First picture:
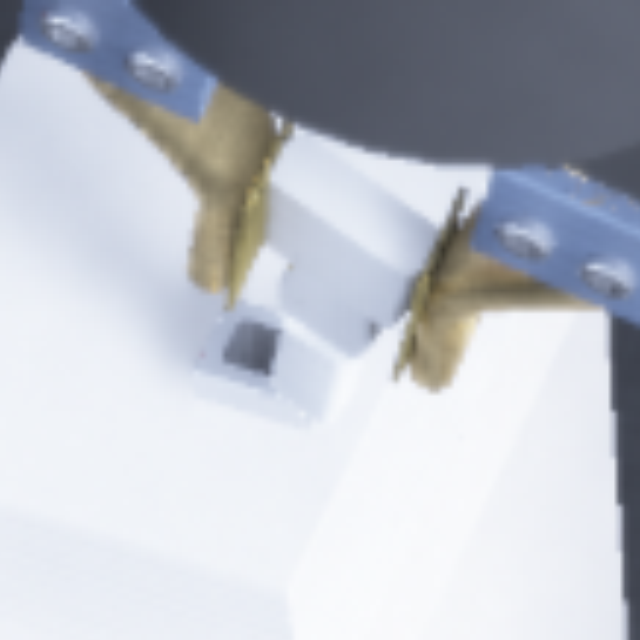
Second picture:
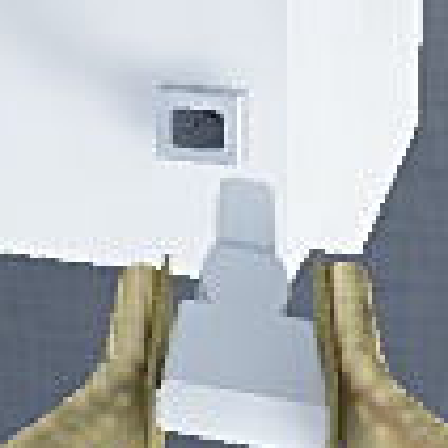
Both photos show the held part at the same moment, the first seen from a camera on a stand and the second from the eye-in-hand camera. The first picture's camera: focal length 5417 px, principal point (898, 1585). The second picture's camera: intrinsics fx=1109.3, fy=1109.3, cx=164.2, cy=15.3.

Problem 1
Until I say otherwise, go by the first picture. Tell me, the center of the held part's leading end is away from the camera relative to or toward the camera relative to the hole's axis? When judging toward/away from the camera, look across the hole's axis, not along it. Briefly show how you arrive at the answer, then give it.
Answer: The first picture: tip at (309, 396), hole at (265, 349)
The second picture: tip at (244, 188), hole at (197, 129)
Let g be the gap along the axis, d the offset away from the first picture's camera, and s the offset to the right in the first picture
s ≈ 3.8 mm
In the first picture it looks -5.2 mm out along the axis: 0.61 g + 0.79 d = -5.2
In the second picture it looks 10.4 mm across the axis (down is positive): -0.97 d + 0.26 s = 10.4
Solving: g = 4.0 mm, d = -9.7 mm
Answer: toward
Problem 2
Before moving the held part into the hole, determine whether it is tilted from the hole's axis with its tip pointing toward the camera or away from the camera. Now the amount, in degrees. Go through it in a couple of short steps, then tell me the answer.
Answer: Tip at (309, 396)
30 mm back along its center line: (338, 275)
If it were straight, that would be at (282, 208)
The difference has a component of 64.8 px toward the camera
At about 8.27 px/mm, that's 64.8 / 8.27 = 7.8 mm
Its rear end leans asin(7.8 / 30) = 15° that way, so its tip points away from the camera
Answer: 15 deg away
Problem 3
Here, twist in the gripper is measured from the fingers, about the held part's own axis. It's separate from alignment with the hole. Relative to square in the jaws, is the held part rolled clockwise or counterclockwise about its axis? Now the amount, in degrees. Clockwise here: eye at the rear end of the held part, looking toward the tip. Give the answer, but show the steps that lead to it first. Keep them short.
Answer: Across its tip, its midline runs from (290, 382) to (329, 410)
Square in the fingers, that would run from (287, 386) to (331, 406)
So it's rolled about 12° clockwise
Answer: 12 deg clockwise
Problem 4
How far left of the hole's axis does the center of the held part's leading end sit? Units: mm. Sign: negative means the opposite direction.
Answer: -3.8
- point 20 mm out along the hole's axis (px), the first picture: (246, 226)
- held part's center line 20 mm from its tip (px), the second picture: (243, 269)
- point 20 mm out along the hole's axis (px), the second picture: (148, 174)
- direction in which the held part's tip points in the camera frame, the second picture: [0.07, -0.34, 0.94]
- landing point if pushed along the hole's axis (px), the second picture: (252, 179)
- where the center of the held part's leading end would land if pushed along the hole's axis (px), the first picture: (313, 421)
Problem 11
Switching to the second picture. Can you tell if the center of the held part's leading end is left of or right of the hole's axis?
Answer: right
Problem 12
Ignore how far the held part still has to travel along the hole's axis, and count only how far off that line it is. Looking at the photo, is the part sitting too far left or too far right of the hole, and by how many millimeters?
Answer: Too far right, 8.2 mm
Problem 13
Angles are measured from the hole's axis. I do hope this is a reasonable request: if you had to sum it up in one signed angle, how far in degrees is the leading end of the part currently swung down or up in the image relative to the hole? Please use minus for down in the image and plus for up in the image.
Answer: +9°
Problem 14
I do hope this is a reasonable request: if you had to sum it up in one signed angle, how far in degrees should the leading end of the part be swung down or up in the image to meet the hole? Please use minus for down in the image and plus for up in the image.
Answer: -9°
